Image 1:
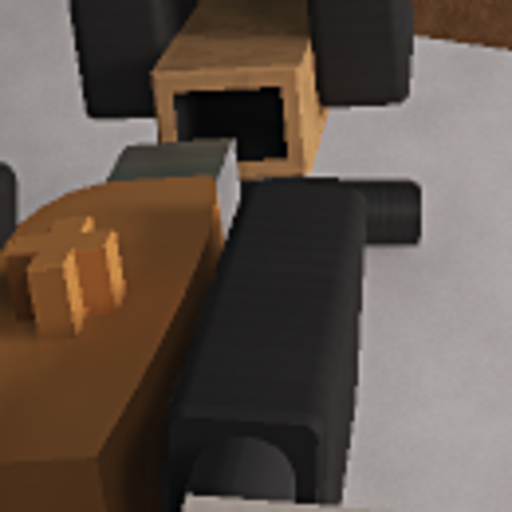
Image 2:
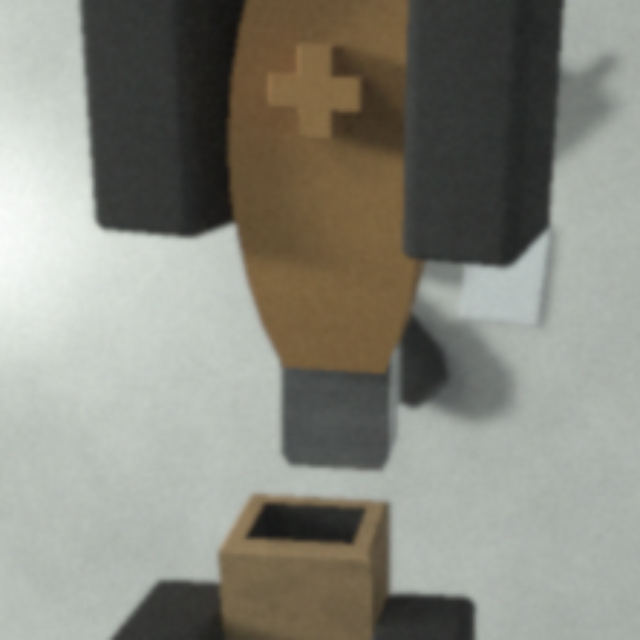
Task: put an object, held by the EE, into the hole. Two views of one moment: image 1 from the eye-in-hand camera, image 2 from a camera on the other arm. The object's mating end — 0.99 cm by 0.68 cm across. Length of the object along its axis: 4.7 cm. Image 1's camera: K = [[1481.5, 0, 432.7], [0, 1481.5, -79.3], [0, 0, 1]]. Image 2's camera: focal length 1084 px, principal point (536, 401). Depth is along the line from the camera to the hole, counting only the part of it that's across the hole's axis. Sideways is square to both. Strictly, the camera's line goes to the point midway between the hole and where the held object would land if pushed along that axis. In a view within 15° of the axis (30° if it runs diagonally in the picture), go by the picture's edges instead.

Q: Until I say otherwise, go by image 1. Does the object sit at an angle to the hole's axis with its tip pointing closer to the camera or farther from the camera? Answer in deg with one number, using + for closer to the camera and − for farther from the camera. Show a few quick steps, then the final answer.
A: Tip at (186, 170)
30 mm back along its center line: (104, 359)
If it were straight, that would be at (106, 327)
The difference has a component of 31.1 px farther from the camera
At about 12.79 px/mm, that's 31.1 / 12.79 = 2.4 mm
Its back end leans asin(2.4 / 30) = 5° that way, so its tip points closer to the camera
Answer: +5
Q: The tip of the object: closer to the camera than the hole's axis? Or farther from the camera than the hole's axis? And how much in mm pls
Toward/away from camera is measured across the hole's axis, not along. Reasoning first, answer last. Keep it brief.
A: Image 1: tip at (186, 170), hole at (230, 125)
Image 2: tip at (341, 457), hole at (307, 522)
Let g be the gap along the axis, d the offset away from image 1's camera, and s the offset to the right in image 1
s ≈ -1.8 mm
In image 1 it looks 5.3 mm out along the axis: 0.37 g + 0.93 d + 0.02 s = 5.3
In image 2 it looks 6.0 mm out along the axis: 0.87 g + 0.36 d + 0.35 s = 6.0
Solving: g = 6.3 mm, d = 3.2 mm
Answer: Farther, 3.2 mm
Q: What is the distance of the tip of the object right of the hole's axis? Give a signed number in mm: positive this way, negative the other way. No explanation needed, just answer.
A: -1.8
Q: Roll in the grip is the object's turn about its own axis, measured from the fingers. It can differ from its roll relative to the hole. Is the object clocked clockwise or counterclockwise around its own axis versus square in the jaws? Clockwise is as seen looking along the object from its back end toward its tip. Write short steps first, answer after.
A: Across its tip, its midline runs from (140, 174) to (233, 167)
Square in the fingers, that would run from (139, 167) to (233, 174)
So it's rolled about 9° counterclockwise
Answer: Counterclockwise
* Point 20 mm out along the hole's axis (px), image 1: (190, 209)
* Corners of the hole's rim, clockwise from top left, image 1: (172, 92), (281, 86), (288, 159), (180, 164)
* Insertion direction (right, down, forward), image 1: [0.03, -0.21, 0.98]
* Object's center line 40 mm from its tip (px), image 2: (343, 17)
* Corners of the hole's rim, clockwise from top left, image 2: (264, 501), (367, 507), (353, 545), (243, 538)
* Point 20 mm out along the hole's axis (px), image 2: (298, 328)
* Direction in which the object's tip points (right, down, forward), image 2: [-0.06, 0.94, 0.32]
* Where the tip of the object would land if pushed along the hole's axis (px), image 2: (343, 515)
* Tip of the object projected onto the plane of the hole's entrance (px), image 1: (199, 146)
